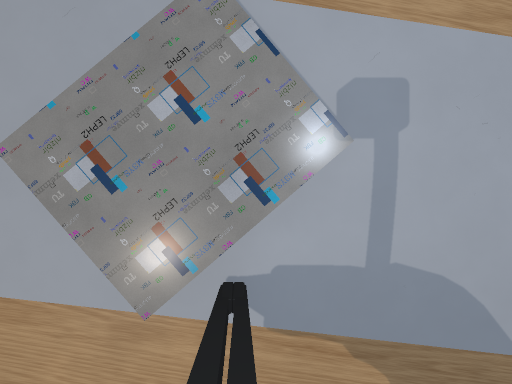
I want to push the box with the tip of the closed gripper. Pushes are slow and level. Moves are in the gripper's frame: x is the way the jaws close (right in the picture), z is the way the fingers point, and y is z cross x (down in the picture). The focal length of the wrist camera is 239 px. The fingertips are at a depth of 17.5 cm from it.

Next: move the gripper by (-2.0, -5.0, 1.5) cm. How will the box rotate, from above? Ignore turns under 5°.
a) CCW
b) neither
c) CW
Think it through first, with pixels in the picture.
The push goes from (233, 288) to (207, 217).
In the picture, it goes mostly up.
The center of mass is at (182, 147).
The push's line passes through the center of mass.
Pushing up, through the center of mass, slides it with almost no turn.
Answer: b

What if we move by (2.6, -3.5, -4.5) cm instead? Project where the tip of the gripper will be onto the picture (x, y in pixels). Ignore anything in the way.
(278, 290)
